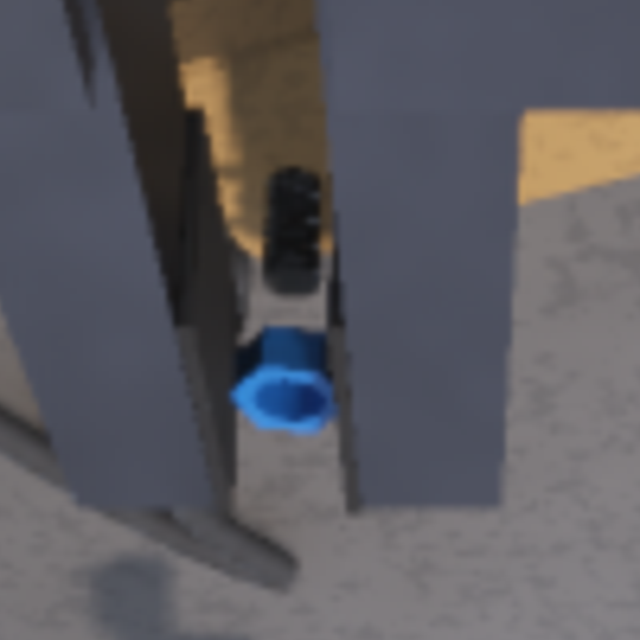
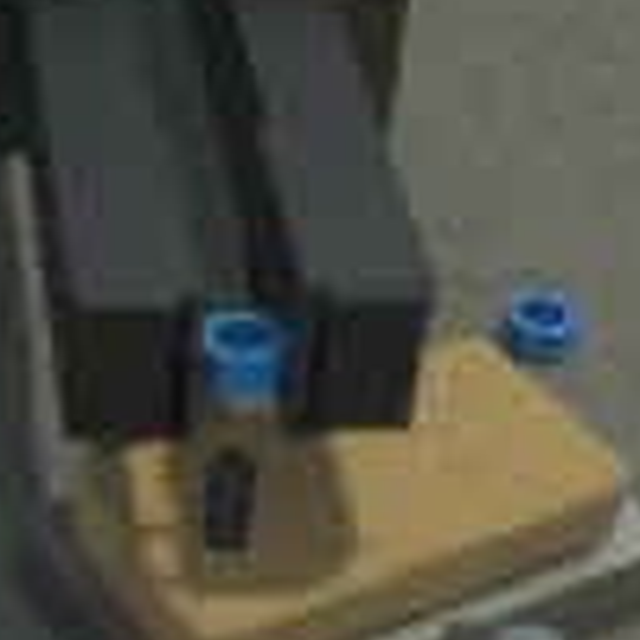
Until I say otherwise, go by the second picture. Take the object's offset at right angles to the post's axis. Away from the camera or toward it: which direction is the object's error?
Away from the camera.
